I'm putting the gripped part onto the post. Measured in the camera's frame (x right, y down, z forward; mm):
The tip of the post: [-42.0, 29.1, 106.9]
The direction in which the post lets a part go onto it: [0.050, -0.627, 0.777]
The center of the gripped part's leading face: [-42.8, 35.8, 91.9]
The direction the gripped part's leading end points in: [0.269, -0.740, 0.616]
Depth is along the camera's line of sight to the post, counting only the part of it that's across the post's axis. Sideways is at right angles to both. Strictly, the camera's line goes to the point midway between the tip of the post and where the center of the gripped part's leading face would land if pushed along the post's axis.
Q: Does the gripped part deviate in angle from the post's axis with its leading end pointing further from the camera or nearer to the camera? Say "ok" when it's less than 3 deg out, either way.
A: nearer
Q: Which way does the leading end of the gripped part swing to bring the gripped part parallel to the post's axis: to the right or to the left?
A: left
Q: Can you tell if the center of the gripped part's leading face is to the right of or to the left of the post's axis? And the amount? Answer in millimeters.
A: 2 mm left
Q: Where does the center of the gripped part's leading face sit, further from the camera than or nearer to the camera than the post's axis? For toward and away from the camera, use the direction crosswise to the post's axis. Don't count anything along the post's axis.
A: nearer
